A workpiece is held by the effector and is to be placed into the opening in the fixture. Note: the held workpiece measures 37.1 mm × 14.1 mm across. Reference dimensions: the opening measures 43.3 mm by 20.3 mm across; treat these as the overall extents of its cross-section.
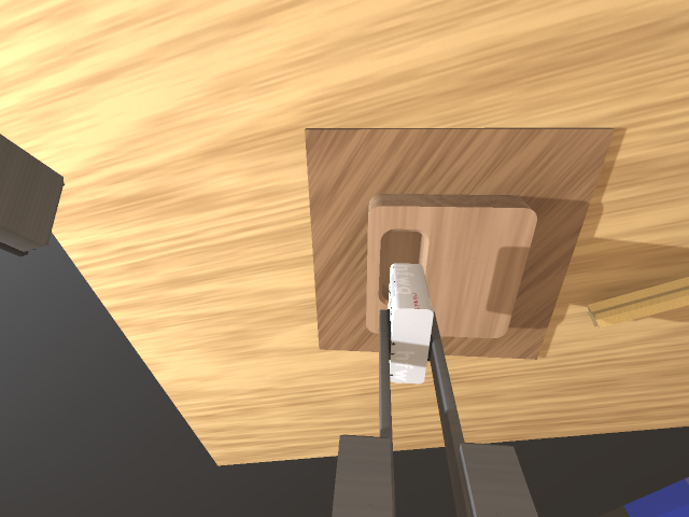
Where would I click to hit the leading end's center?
x=404, y=298
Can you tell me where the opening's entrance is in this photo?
x=402, y=270
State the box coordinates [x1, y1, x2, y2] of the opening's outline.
[381, 232, 426, 304]
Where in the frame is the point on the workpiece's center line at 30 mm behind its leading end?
x=409, y=345
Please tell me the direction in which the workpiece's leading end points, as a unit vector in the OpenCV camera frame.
[0.08, -0.49, 0.87]
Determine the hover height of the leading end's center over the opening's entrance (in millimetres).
29.1 mm
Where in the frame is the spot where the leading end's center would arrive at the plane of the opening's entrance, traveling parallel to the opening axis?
x=400, y=266
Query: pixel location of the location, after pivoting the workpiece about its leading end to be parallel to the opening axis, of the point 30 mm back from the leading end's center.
x=409, y=345
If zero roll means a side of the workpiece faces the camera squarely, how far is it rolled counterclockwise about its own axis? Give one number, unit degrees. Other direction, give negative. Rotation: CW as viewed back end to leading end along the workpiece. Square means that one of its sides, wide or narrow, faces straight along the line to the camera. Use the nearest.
-9
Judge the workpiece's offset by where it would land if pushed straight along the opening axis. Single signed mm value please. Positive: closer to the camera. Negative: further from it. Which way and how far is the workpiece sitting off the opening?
2.5
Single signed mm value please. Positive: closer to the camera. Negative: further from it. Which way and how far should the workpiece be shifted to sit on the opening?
-2.5
